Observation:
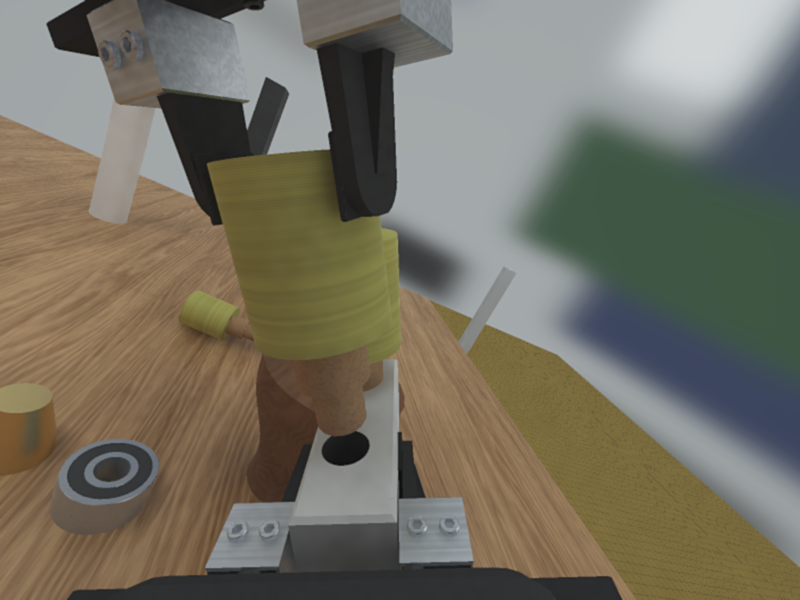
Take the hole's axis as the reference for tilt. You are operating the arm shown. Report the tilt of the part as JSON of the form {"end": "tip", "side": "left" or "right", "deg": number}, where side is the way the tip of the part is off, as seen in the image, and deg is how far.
{"end": "tip", "side": "right", "deg": 3}
